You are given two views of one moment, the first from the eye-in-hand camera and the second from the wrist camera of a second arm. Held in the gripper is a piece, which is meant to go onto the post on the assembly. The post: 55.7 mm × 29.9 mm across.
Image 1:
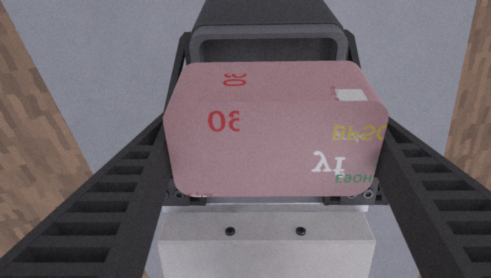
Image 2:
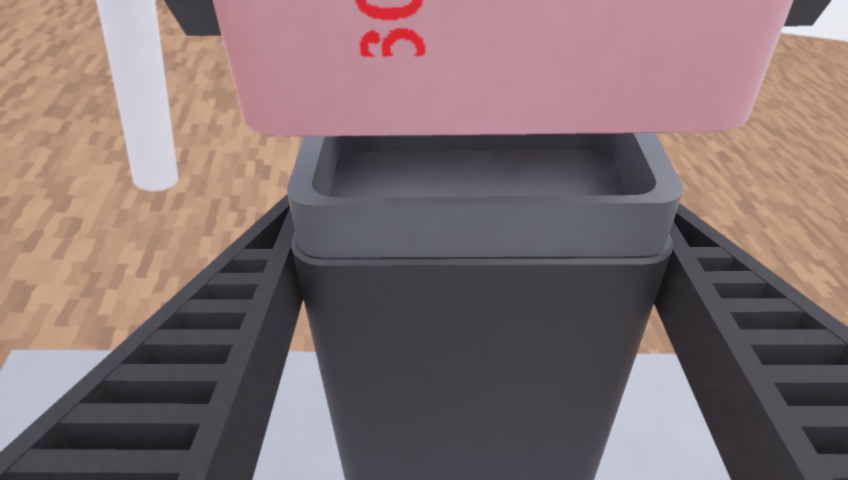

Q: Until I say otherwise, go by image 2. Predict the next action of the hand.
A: Move the piece 0.6 mm left and 5.6 mm away from the camera. Then guide it straight on.

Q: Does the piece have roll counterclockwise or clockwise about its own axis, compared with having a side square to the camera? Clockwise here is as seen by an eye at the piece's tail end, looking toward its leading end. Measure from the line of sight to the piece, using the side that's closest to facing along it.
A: Counterclockwise

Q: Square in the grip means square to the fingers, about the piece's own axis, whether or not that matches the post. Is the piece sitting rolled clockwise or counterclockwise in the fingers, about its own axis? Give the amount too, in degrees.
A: 0.0 degrees
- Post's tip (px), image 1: (267,73)
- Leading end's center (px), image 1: (269,106)
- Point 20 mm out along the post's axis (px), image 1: (270,99)
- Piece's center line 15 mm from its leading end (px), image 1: (271,131)
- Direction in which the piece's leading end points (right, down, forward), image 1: [0.01, -0.57, 0.82]
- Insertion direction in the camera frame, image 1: [0.01, -0.57, 0.82]
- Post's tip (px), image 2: (478,145)
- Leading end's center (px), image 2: (486,70)
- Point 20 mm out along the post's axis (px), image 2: (484,15)
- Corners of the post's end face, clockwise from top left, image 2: (315,101), (636,97), (692,202), (280,205)
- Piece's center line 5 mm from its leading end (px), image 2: (488,33)
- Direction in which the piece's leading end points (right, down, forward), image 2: [0.02, 0.76, 0.65]
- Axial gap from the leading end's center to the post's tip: 14.8 mm
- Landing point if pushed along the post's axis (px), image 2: (481,165)
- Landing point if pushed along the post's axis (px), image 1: (267,87)
